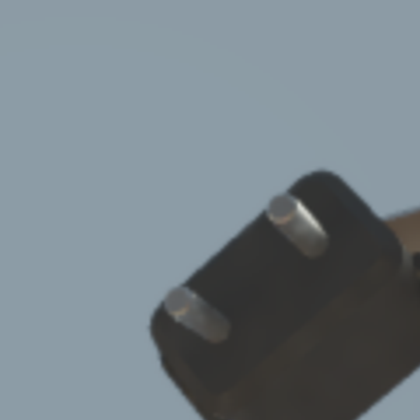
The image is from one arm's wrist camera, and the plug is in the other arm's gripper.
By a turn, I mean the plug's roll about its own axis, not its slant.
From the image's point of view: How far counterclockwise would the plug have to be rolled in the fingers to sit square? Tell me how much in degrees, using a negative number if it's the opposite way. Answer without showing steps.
-23

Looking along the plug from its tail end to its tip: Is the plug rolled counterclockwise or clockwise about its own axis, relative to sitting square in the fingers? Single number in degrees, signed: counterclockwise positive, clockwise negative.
-23

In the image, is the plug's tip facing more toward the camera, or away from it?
Toward
